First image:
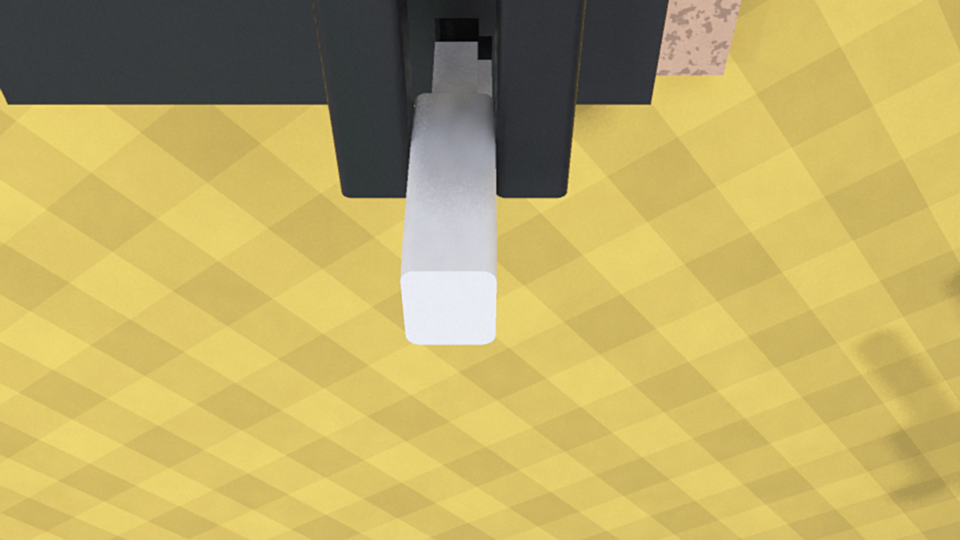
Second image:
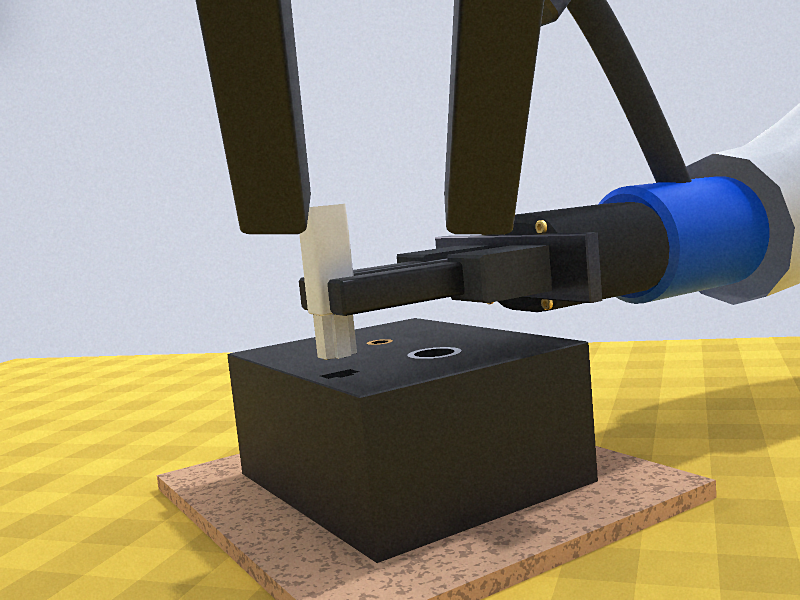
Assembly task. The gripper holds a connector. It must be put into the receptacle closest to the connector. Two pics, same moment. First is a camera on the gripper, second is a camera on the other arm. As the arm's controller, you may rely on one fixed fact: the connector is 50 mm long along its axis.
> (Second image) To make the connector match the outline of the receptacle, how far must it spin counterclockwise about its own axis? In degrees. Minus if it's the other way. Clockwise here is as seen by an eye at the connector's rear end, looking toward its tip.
0
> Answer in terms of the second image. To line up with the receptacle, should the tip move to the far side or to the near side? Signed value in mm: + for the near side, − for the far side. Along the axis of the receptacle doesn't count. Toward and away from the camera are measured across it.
0
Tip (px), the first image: (457, 72)
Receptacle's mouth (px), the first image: (457, 51)
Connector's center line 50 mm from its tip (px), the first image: (449, 307)
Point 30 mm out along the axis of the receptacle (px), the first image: (453, 167)
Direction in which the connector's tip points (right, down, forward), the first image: [0.00, -0.73, 0.69]
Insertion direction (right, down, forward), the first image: [0.00, -0.72, 0.69]
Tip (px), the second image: (337, 355)
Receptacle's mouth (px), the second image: (339, 373)
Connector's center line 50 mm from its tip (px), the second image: (321, 207)
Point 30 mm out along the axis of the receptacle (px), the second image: (330, 285)
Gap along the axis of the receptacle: 6 mm
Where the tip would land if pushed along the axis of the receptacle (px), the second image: (339, 373)
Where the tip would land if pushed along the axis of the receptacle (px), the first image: (457, 51)
